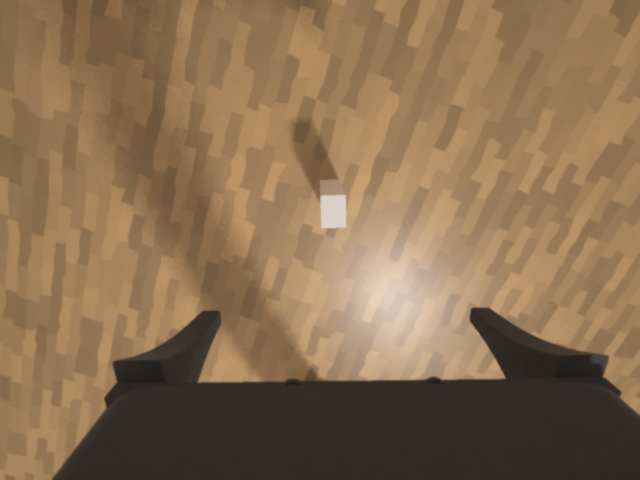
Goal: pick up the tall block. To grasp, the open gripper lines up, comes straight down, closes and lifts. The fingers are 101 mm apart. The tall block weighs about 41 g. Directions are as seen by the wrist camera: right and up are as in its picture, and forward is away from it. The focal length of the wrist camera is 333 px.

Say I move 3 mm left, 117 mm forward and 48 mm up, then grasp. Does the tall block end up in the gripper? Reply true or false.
false
